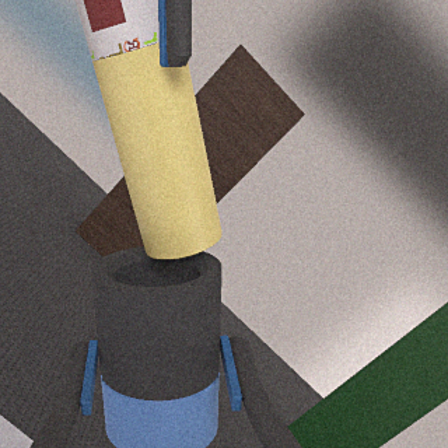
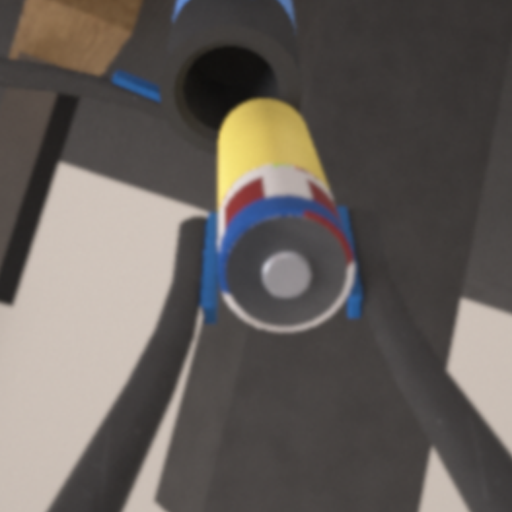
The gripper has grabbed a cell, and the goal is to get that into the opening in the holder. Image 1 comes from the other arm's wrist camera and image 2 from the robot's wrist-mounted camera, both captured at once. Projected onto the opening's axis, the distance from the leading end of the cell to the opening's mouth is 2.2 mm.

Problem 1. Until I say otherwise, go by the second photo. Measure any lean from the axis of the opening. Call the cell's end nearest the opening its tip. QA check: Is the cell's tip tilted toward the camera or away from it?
The tip is tilted 13° away from the camera.

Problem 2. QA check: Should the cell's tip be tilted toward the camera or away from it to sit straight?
The tip should be tilted 13° toward the camera.

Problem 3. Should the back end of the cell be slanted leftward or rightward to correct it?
It should be slanted leftward.

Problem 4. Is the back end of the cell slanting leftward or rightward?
It slants rightward.

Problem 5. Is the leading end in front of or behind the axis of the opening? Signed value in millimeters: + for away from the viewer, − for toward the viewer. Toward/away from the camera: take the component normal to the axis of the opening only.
11.3

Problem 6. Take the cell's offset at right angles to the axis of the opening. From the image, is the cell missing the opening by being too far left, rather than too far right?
No

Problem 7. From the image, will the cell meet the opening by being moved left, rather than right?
Yes

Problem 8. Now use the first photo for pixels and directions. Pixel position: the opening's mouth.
(156,266)

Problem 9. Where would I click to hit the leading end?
(183,242)

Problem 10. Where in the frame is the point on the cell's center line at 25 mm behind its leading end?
(161,150)

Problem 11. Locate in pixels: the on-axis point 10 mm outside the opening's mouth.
(155,228)

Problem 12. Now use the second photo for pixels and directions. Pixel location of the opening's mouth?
(230,94)

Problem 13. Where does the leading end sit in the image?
(263,142)

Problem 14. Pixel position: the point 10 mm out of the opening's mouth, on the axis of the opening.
(229,114)

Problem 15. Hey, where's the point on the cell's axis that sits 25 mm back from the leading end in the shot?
(269,177)

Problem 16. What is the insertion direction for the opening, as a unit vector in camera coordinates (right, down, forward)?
[0.01, -0.55, 0.83]

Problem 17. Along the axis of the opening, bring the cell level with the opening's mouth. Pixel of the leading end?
(263,137)

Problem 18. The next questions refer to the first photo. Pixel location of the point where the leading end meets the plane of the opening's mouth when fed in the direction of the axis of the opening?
(183,250)

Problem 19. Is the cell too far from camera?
Yes

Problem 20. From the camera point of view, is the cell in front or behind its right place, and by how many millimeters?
Behind, 11.6 mm
